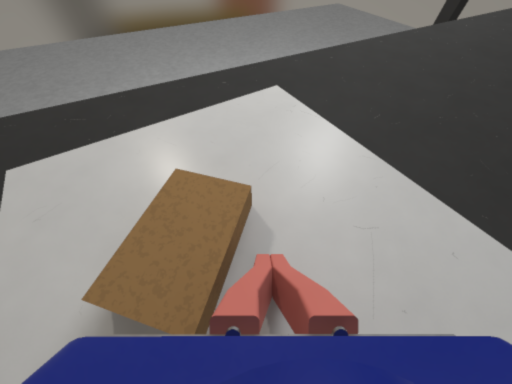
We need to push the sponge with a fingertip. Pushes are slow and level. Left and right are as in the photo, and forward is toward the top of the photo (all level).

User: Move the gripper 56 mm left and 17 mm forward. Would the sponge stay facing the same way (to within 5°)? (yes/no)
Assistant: yes
